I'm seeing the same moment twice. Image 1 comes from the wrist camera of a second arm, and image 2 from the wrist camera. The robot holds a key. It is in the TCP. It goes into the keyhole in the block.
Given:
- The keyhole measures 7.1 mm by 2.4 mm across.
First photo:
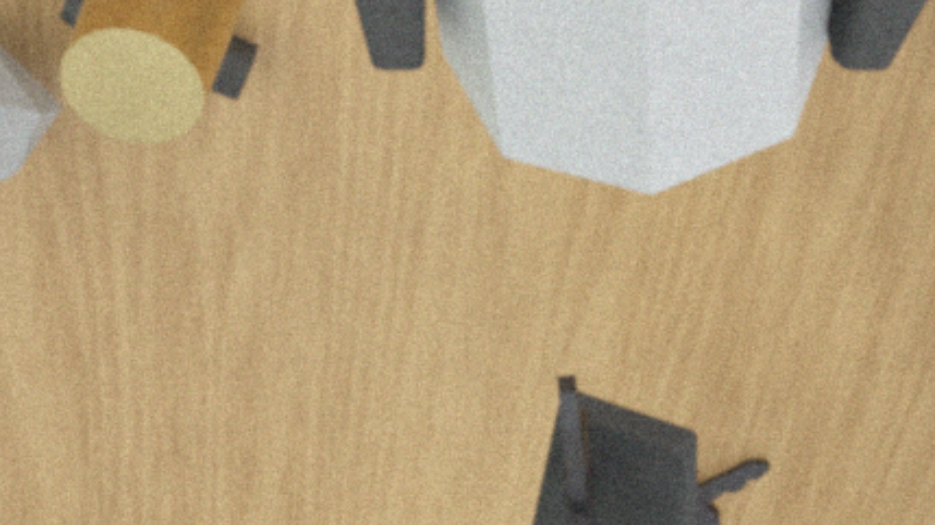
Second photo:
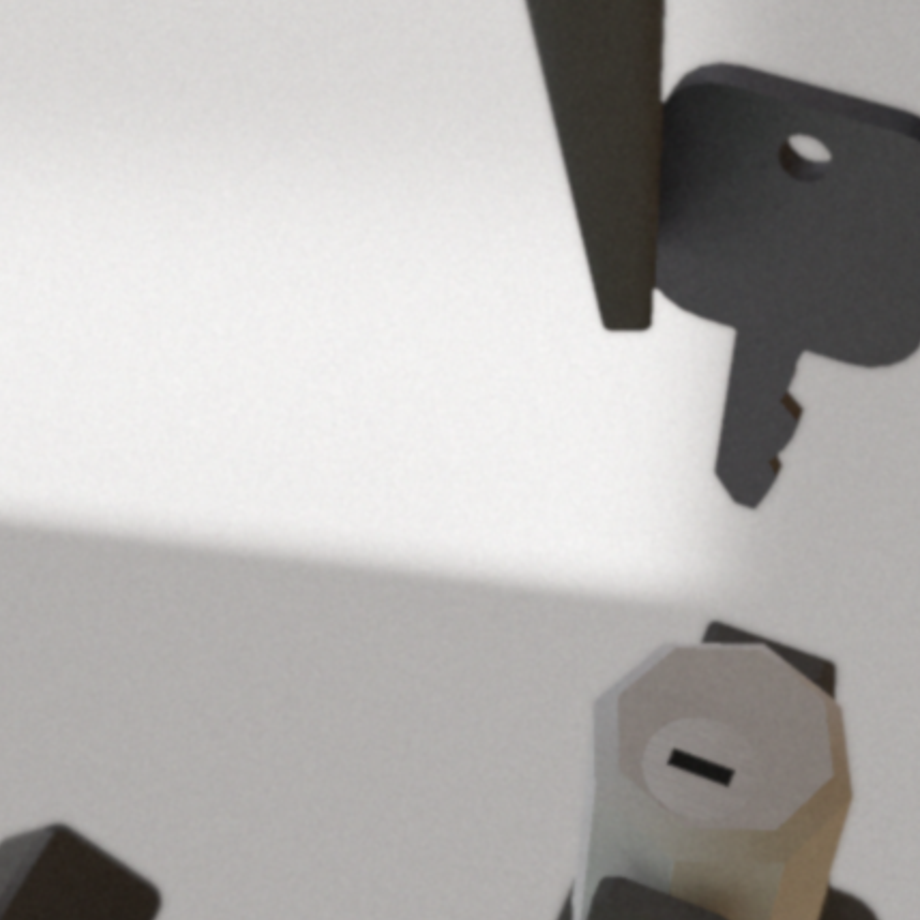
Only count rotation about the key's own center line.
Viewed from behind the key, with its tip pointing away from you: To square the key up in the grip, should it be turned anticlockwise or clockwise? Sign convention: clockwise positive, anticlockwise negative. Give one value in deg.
-22

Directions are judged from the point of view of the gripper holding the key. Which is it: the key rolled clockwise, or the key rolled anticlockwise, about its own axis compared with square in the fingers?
clockwise

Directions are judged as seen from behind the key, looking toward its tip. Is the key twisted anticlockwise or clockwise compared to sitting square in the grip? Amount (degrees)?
22° clockwise

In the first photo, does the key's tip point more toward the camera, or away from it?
toward
